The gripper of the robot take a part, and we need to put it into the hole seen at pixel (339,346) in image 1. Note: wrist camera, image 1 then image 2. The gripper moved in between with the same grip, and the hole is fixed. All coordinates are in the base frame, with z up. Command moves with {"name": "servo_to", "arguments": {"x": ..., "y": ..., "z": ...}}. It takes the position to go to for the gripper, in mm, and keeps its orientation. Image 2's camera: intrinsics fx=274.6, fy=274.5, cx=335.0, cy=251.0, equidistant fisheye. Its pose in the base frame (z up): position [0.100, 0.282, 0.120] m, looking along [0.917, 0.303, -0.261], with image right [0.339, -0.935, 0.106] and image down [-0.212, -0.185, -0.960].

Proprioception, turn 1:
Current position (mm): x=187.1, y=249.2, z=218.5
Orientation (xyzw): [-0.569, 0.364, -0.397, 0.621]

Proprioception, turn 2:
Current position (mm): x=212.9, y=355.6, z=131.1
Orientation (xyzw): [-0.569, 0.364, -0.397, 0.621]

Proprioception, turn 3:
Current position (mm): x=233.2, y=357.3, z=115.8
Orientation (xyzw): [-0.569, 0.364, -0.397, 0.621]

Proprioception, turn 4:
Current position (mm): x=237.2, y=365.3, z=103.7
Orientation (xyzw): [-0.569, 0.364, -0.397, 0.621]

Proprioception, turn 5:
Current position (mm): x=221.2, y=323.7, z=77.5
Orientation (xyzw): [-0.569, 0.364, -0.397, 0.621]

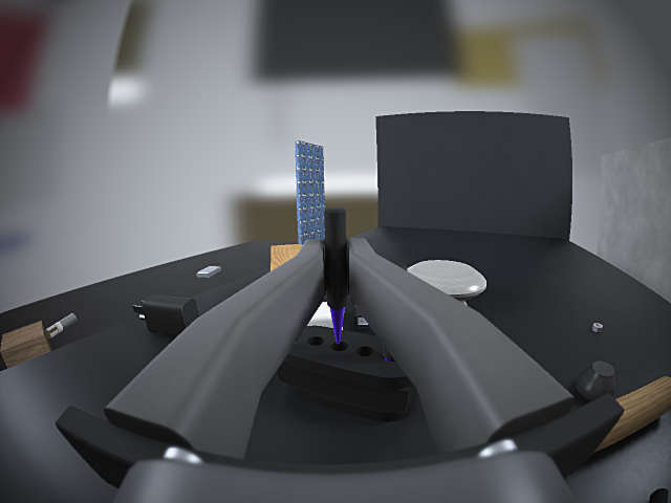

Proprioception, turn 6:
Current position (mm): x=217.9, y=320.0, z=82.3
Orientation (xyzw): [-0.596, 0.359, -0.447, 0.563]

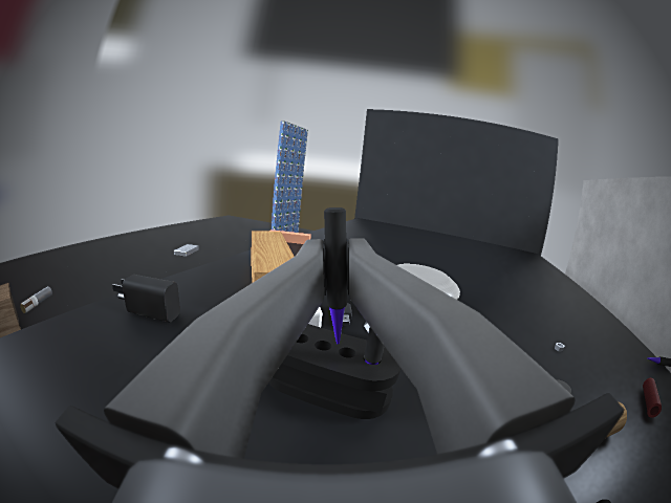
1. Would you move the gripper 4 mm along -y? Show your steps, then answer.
Now at x=217.9, y=320.0, z=82.3
Move by x=0.0, y=-4.0, z=0.0
x: 217.9 + 0.0 = 217.9
y: 320.0 - 4.0 = 316.0
z: 82.3 + 0.0 = 82.3
=> {"name": "servo_to", "arguments": {"x": 217.9, "y": 316.0, "z": 82.3}}
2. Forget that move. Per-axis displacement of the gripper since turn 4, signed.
x=-19.3, y=-45.3, z=-21.4
